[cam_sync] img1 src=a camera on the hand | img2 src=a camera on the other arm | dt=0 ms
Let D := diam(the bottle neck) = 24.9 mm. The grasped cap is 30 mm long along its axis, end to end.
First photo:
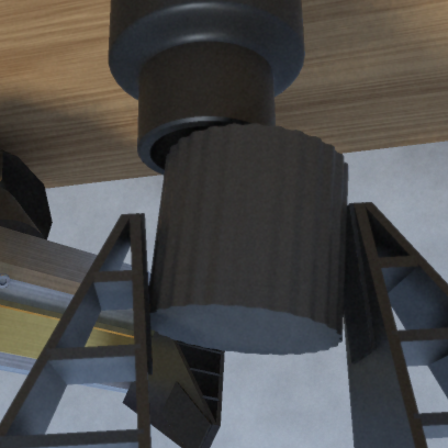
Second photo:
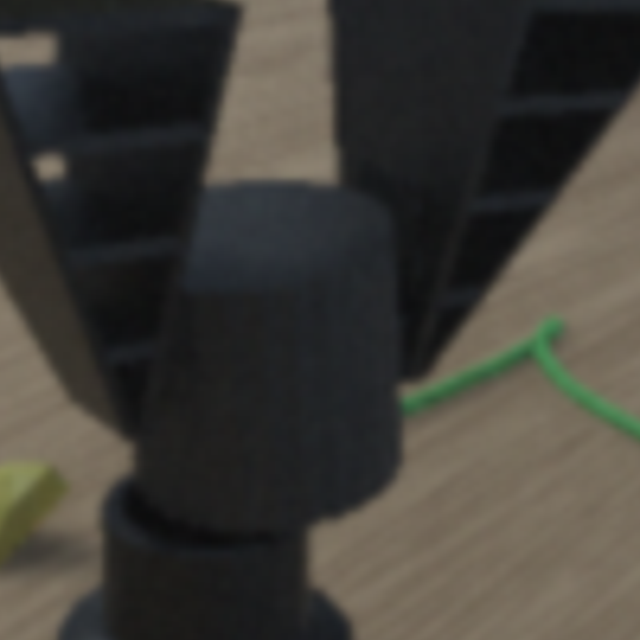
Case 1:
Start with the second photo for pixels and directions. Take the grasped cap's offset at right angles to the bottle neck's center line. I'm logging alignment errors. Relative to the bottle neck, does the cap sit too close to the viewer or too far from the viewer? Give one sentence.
It sits too far from the viewer.
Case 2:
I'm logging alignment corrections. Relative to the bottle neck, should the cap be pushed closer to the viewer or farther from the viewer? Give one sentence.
It should be pushed closer to the viewer.
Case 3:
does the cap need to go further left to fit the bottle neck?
yes
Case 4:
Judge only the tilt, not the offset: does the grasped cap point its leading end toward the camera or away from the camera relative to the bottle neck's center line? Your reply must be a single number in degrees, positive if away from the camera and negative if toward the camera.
3
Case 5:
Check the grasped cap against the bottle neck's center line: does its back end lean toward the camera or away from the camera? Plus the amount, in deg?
Toward, 3 degrees
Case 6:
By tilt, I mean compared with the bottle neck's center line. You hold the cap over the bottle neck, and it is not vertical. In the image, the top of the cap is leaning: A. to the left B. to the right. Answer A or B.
A
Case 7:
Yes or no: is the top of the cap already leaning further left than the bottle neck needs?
yes
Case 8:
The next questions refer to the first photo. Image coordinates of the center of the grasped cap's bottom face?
(255, 169)
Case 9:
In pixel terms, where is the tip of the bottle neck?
(206, 153)
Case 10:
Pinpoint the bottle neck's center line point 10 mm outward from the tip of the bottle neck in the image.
(207, 205)
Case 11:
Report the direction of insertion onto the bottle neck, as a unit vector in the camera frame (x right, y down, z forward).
[0.01, -0.94, 0.34]
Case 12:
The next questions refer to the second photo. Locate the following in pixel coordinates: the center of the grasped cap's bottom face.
(268, 461)
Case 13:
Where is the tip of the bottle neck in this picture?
(206, 500)
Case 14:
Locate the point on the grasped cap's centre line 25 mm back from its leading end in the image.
(253, 269)
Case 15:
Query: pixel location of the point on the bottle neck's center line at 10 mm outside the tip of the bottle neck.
(206, 423)
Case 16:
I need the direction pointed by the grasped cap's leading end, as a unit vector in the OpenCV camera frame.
[0.05, 0.81, 0.58]
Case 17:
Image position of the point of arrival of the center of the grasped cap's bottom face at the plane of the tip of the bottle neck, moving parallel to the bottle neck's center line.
(268, 483)
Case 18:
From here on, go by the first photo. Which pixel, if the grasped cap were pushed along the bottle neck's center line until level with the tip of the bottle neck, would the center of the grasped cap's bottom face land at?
(255, 154)
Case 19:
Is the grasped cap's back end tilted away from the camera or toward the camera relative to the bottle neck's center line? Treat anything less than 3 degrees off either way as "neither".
neither
